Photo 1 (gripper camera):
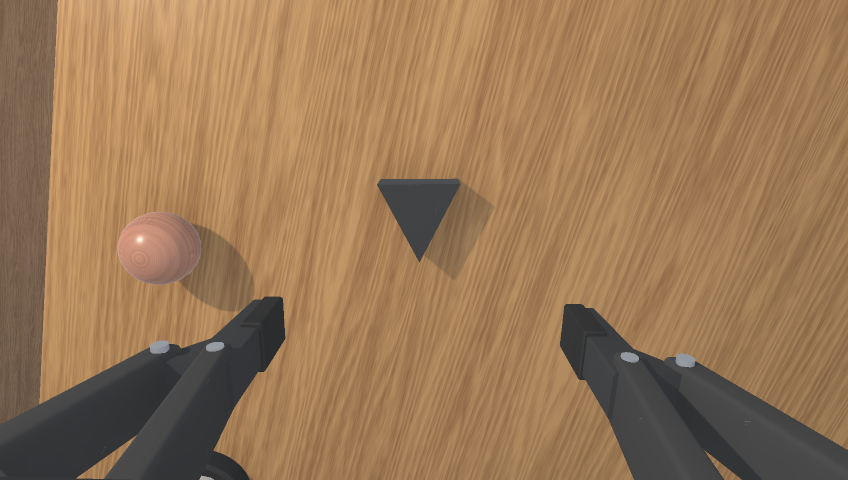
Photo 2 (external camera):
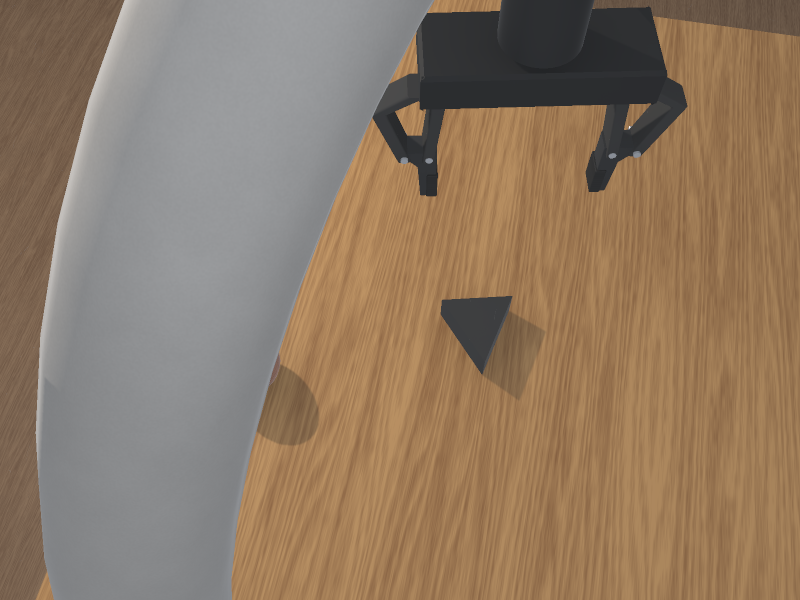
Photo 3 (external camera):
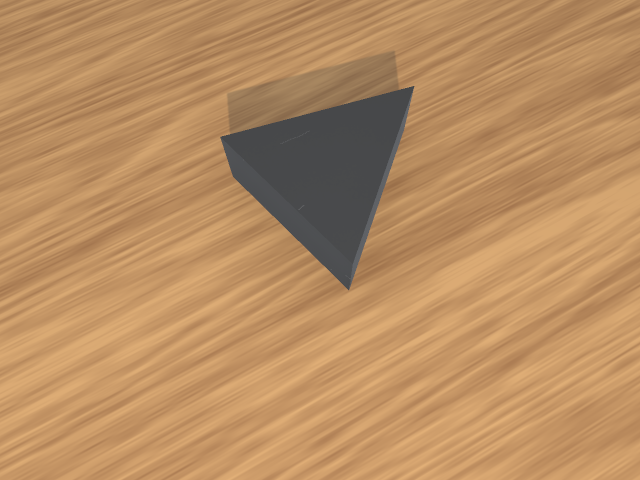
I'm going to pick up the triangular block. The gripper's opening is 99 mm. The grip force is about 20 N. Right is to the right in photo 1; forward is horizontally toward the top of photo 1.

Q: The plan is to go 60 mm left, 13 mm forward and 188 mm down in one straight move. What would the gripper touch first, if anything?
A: Nothing
